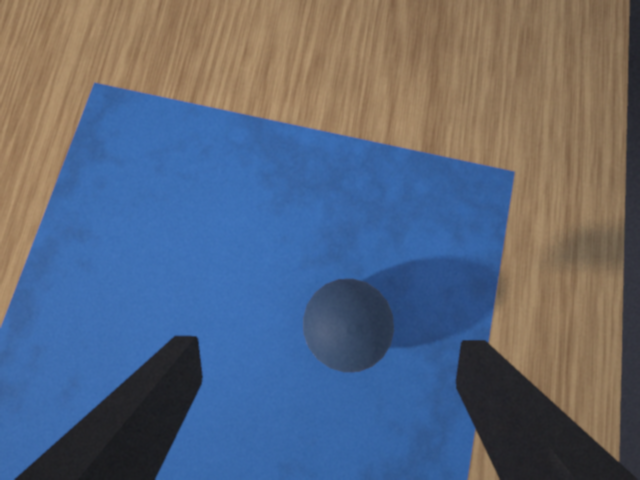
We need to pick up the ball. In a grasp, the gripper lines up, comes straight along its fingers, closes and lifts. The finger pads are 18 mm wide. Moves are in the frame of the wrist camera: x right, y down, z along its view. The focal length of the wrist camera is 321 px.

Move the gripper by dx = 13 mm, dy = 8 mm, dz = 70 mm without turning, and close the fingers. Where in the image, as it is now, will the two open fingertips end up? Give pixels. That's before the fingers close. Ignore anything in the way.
[273, 325] and [426, 327]

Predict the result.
It's held firmly, and lifts cleanly.

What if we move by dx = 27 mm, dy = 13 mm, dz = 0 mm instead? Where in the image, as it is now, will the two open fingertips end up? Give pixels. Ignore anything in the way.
[283, 399] and [543, 404]

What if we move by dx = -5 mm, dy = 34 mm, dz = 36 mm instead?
[219, 405] and [410, 409]

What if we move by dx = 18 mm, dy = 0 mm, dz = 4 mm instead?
[258, 353] and [507, 357]

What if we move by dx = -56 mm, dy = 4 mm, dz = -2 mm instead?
[24, 373] and [283, 378]
